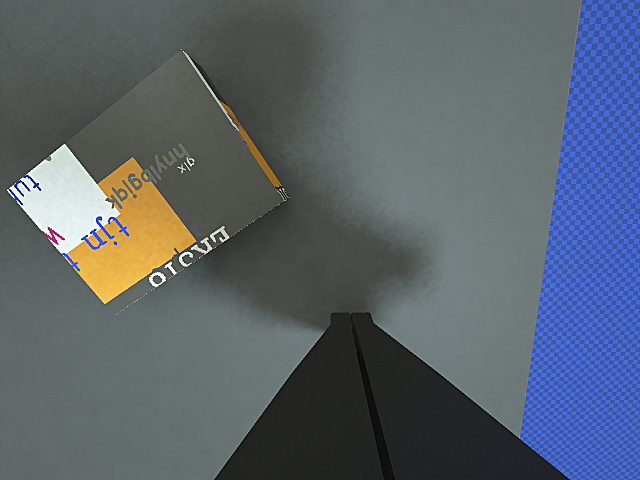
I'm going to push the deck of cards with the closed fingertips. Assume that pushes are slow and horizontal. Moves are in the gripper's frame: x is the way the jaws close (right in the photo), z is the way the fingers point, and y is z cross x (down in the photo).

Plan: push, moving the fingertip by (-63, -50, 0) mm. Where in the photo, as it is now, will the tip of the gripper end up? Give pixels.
(195, 221)

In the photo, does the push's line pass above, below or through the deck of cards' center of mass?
Through it

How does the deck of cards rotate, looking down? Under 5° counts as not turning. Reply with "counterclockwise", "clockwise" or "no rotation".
no rotation

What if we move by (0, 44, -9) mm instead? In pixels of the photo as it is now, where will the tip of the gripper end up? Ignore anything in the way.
(352, 434)

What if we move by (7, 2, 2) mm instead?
(367, 334)

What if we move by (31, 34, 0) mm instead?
(417, 399)

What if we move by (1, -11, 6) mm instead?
(352, 302)
